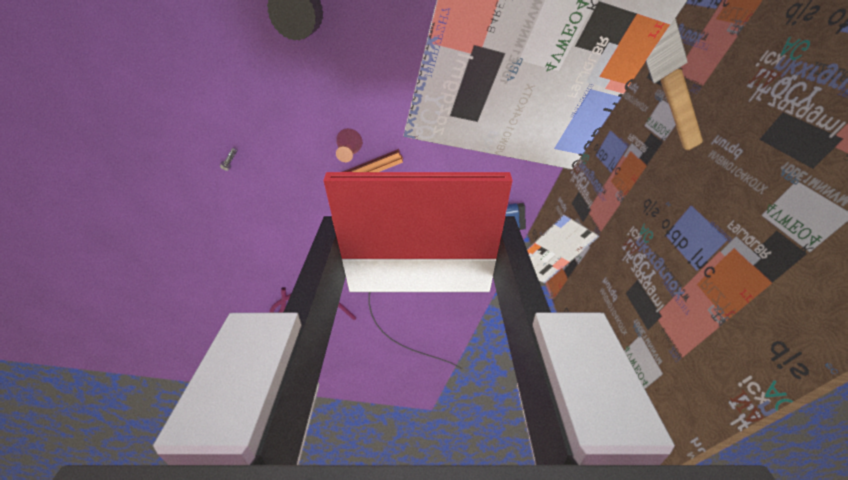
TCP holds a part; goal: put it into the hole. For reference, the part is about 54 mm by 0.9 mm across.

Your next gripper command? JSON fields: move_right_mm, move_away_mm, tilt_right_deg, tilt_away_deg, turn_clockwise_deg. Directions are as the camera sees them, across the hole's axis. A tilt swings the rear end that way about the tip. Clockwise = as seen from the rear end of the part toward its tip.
{"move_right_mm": -22.0, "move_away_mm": -2.5, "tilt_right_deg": -15, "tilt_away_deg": 0, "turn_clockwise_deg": 5}
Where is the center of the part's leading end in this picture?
(492, 153)
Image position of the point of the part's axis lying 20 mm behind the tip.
(523, 88)
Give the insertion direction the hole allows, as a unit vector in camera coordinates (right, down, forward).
[0.00, 0.71, 0.70]
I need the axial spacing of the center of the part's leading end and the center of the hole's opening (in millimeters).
7.9 mm
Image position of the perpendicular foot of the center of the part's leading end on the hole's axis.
(417, 154)
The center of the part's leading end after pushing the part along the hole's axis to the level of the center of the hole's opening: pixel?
(489, 175)
